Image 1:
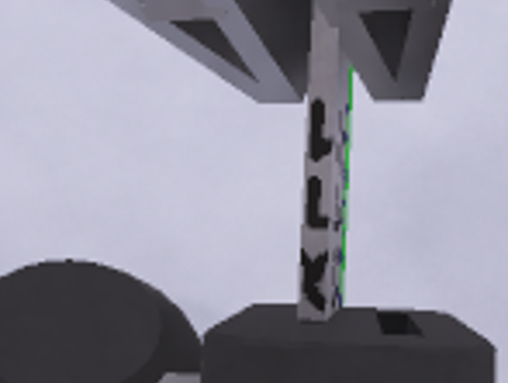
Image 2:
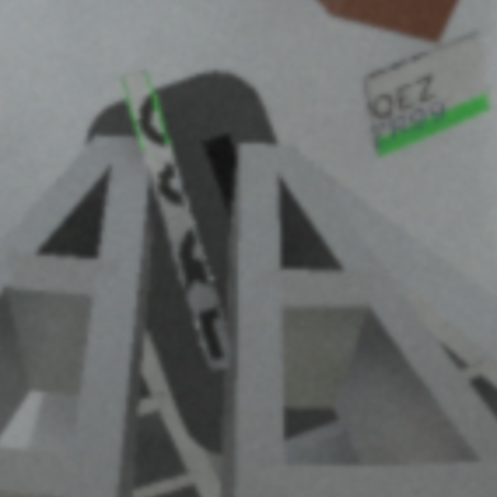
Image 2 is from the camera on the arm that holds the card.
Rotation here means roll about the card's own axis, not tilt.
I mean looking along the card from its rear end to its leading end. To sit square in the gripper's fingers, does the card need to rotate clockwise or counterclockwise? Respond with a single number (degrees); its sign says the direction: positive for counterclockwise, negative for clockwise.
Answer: -20
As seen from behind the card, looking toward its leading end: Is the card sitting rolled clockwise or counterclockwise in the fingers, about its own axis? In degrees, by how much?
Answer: counterclockwise, 20°
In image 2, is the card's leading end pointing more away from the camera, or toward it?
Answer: away
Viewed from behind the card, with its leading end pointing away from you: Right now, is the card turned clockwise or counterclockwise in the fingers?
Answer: counterclockwise
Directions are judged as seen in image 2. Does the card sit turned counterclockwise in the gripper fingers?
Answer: yes
